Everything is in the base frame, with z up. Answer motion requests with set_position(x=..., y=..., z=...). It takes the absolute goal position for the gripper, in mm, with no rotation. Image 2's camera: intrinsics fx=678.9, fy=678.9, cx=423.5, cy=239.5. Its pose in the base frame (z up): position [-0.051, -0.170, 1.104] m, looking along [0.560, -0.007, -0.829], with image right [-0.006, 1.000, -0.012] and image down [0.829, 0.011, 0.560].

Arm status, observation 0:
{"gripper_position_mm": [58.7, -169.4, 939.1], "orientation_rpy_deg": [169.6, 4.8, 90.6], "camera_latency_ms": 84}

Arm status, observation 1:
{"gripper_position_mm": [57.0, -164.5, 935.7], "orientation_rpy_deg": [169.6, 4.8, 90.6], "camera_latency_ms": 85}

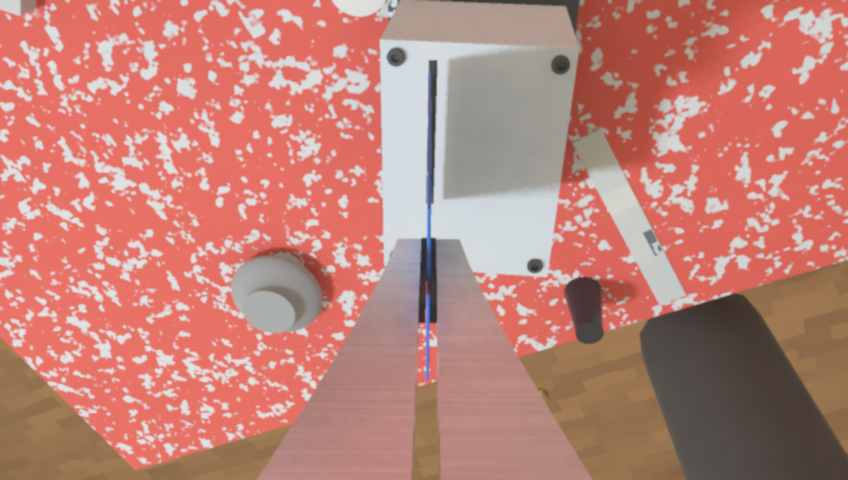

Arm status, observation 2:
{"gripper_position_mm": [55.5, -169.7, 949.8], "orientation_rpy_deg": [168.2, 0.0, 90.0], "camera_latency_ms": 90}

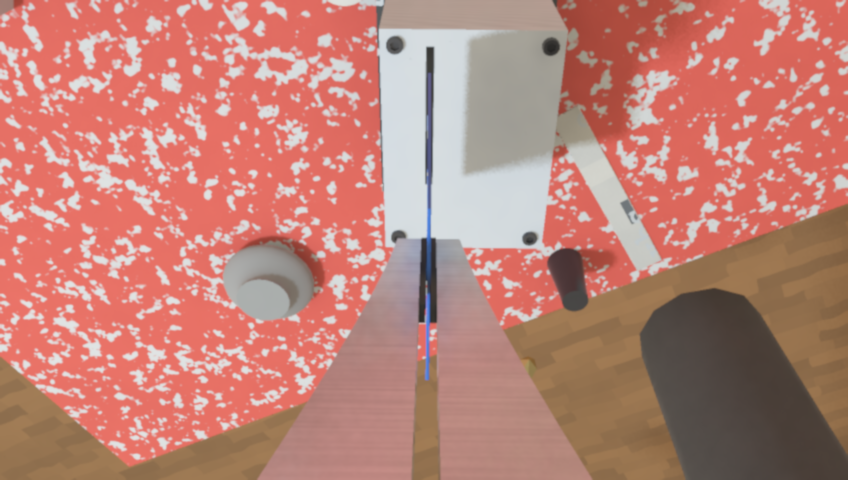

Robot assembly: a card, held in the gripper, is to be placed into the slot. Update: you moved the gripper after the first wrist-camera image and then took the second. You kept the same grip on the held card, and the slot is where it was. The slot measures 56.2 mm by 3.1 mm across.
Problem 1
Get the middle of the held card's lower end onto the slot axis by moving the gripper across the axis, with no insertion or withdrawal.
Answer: set_position(x=55.4, y=-169.6, z=949.8)

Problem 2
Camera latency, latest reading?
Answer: 90 ms

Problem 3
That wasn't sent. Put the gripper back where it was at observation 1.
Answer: set_position(x=57.0, y=-164.5, z=935.7)

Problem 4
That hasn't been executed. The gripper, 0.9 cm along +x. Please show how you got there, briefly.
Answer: Now at [55.5, -169.7, 949.8]
Move by [9.0, 0.0, 0.0]
x: 55.5 + 9.0 = 64.5
y: -169.7 + 0.0 = -169.7
z: 949.8 + 0.0 = 949.8
Answer: set_position(x=64.5, y=-169.7, z=949.8)
